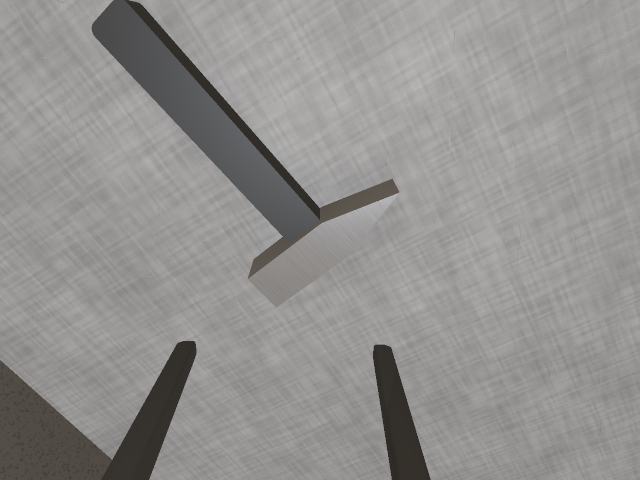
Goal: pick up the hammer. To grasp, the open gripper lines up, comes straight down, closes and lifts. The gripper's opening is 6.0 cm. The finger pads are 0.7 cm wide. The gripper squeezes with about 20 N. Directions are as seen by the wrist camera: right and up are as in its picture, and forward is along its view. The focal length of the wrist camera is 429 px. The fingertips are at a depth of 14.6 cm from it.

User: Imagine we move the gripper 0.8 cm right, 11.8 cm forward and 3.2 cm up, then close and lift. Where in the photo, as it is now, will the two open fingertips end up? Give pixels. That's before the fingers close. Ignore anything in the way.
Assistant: (264, 247) and (362, 249)

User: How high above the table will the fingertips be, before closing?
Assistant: 3.1 cm

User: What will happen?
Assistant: The fingers miss it, and close on air.

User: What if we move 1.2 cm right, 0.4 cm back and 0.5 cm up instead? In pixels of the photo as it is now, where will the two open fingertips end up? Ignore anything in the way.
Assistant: (230, 334) and (411, 337)
